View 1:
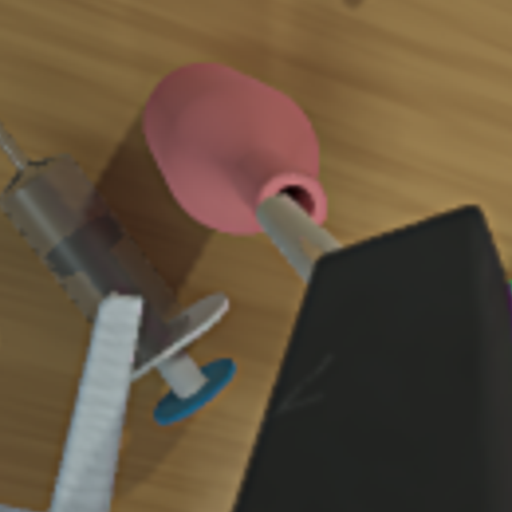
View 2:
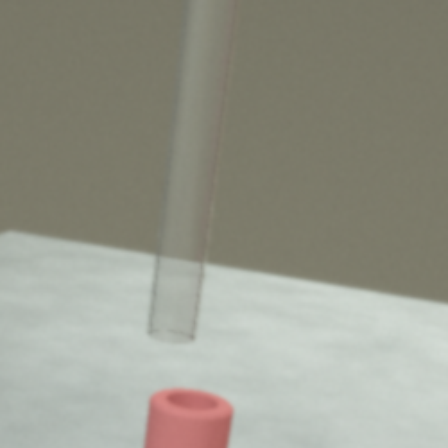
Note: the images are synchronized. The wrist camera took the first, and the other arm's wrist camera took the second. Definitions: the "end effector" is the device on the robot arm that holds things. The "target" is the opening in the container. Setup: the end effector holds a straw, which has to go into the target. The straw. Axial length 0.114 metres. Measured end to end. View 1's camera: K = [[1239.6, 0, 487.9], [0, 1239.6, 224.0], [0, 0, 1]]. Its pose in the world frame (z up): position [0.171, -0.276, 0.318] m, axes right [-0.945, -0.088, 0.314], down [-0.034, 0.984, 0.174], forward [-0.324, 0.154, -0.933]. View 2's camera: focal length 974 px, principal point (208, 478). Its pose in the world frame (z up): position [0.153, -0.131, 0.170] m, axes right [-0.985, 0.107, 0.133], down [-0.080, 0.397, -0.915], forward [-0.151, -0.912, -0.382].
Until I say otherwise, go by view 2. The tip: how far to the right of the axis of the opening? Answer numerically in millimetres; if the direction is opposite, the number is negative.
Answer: -3.6
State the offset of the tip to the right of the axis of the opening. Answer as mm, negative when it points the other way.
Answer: -3.6
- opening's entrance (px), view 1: (292, 206)
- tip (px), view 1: (277, 214)
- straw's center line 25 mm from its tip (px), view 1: (307, 246)
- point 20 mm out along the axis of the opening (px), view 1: (317, 229)
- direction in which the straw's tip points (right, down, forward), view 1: [-0.31, -0.17, 0.93]
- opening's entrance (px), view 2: (192, 401)
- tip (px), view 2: (171, 337)
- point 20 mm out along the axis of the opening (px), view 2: (213, 241)
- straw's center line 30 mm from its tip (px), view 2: (203, 75)
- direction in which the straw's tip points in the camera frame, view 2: [-0.13, 0.91, 0.38]
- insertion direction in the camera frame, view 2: [-0.13, 0.91, 0.38]
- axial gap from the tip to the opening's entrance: 8.0 mm
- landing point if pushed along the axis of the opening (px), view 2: (163, 398)
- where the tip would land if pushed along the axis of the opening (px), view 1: (269, 205)
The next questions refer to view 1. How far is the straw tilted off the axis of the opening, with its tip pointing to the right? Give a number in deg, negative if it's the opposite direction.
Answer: 0
